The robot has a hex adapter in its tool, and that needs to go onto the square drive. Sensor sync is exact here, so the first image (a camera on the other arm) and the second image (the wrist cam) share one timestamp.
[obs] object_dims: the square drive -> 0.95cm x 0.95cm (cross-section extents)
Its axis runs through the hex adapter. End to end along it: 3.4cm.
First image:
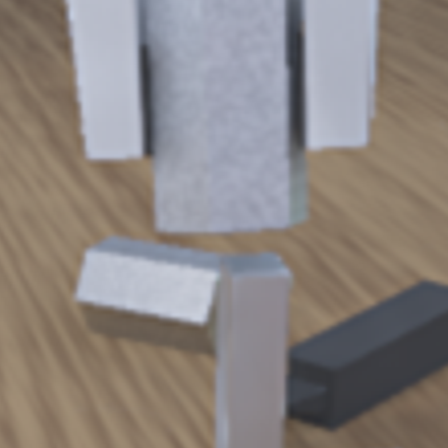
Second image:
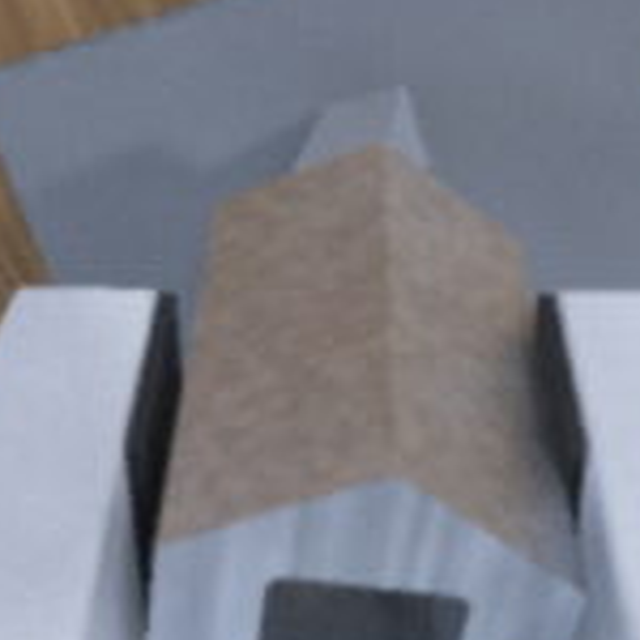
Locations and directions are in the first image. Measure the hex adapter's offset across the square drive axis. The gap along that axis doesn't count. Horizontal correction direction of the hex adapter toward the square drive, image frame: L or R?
R
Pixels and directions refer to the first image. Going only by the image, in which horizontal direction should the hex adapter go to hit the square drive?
Rightward
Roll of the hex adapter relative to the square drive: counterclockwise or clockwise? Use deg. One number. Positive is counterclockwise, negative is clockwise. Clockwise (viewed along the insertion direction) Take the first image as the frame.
-27
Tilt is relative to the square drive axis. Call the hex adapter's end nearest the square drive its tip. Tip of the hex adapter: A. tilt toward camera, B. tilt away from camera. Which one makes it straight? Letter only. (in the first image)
B
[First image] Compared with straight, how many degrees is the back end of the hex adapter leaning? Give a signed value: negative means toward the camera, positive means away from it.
+12°
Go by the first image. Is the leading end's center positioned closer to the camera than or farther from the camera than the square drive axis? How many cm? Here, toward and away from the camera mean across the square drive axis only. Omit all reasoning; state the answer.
0.30 cm closer
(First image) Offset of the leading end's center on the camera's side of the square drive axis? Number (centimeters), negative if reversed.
0.30
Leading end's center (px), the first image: (232, 226)
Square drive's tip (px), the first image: (254, 262)
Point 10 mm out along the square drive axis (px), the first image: (257, 197)
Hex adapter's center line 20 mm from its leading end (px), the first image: (228, 86)
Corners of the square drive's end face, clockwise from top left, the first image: (224, 255), (274, 252), (286, 269), (234, 272)
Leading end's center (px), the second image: (357, 294)
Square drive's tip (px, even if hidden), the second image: (320, 305)
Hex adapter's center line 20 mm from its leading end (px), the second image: (356, 475)
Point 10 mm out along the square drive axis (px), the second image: (304, 356)
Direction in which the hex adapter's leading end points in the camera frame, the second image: [-0.01, -0.60, 0.80]
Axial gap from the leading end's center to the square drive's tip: 0.64 cm
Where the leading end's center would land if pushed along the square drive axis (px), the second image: (364, 264)
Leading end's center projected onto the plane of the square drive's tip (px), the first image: (231, 268)
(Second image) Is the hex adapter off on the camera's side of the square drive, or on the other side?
the camera's side
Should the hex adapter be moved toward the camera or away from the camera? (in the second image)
away from the camera
